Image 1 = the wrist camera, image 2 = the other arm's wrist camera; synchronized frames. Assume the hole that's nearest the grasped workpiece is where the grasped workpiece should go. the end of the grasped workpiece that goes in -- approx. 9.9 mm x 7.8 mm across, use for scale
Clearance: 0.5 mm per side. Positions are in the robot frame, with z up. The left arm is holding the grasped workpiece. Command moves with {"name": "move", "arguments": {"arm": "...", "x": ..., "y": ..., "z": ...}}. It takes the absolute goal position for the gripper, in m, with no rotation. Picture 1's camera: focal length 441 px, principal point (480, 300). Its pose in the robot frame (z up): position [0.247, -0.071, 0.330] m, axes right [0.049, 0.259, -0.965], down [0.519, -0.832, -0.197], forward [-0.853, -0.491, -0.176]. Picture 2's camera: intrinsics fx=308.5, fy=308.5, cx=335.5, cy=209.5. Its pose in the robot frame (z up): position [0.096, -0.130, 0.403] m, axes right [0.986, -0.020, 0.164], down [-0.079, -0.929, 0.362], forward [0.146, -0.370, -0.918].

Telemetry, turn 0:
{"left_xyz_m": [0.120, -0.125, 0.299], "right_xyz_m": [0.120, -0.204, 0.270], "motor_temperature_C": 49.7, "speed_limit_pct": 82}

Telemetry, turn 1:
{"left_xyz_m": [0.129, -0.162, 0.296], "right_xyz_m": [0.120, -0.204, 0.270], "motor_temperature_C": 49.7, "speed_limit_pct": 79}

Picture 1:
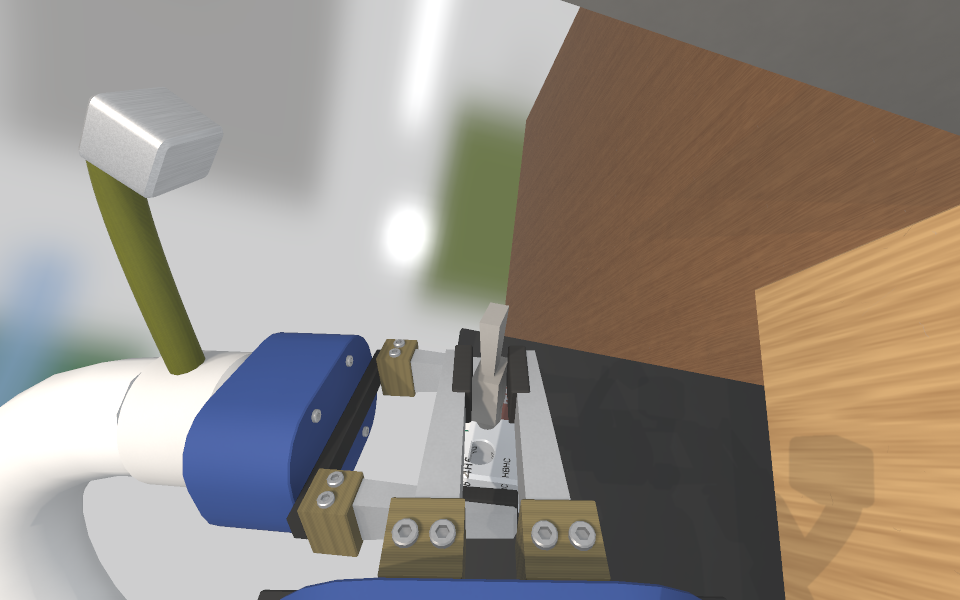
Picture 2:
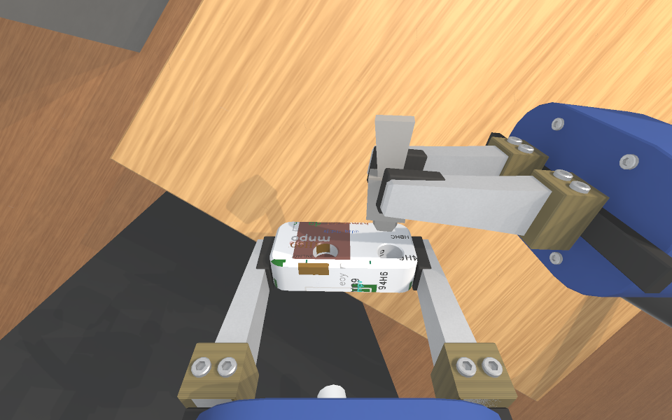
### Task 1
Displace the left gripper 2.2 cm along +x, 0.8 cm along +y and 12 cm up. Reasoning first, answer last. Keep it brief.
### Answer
Now at [0.129, -0.162, 0.296]
Move by [0.022, 0.008, 0.120]
x: 0.129 + 0.022 = 0.151
y: -0.162 + 0.008 = -0.154
z: 0.296 + 0.120 = 0.416
Final answer: {"name": "move", "arguments": {"arm": "left", "x": 0.151, "y": -0.154, "z": 0.416}}
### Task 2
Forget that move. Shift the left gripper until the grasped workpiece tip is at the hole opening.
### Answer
{"name": "move", "arguments": {"arm": "left", "x": 0.132, "y": -0.174, "z": 0.296}}
